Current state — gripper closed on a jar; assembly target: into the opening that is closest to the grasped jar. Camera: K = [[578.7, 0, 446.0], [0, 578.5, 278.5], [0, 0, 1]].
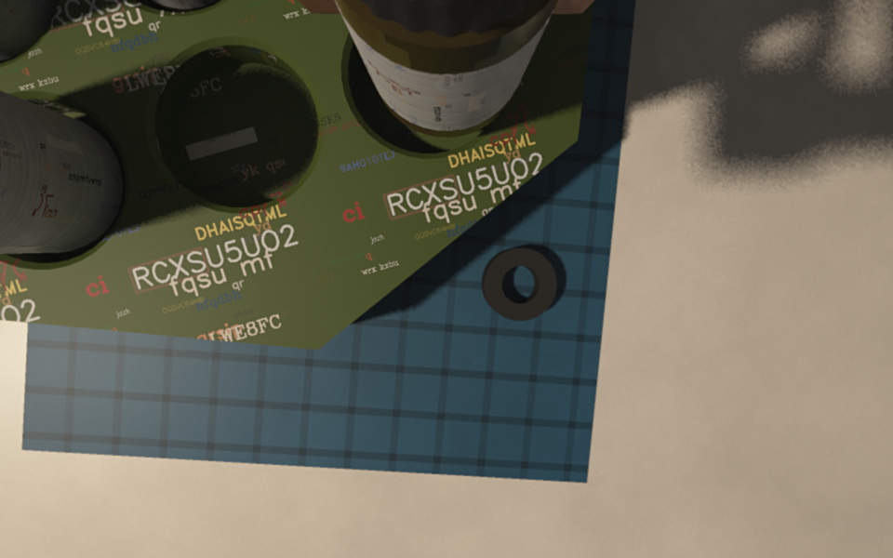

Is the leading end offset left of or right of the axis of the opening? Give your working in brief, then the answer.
Leading end at (446,64), opening at (427,71)
Gap along the axis ≈ 10.9 mm
Pushed straight in, it lands at (444,74)
Its miss has a component of 16.6 px right
Scale that way ≈ 3.12 px/mm
Offset = 16.6 / 3.12 = 5.3 mm
Answer: Right

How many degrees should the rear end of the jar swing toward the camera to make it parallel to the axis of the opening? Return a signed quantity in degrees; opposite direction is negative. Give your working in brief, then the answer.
If it were straight, the jar would be seen about 17° from end-on
It's seen about 16° from end-on
Its rear end leans 17 - 16 = 1° toward the camera, so its leading end points away from the camera
Answer: -1

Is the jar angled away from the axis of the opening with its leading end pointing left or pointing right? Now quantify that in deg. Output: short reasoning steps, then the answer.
Leading end at (446,64)
30 mm back along its center line: (446,28)
If it were straight, that would be at (454,27)
The difference has a component of 7.4 px left
At about 3.99 px/mm, that's 7.4 / 3.99 = 1.9 mm
Its rear end leans asin(1.9 / 30) = 4° that way, so its leading end points right
Answer: Right, 4 degrees
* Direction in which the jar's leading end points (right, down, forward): [0.00, -0.07, 1.00]
